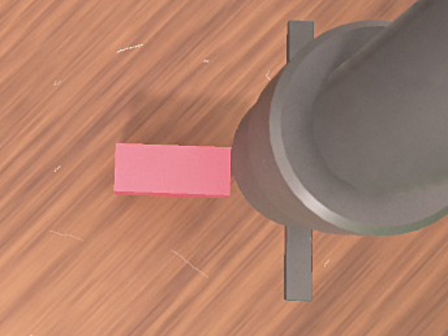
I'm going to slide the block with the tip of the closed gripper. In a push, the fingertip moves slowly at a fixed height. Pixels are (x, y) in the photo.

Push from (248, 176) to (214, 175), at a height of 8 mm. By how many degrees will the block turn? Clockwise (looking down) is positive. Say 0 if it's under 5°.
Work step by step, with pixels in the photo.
In the photo, it goes mostly left.
The center of mass is at (170, 171).
The push's line passes through the center of mass.
Pushing left, through the center of mass, slides it with almost no turn.
Answer: 0
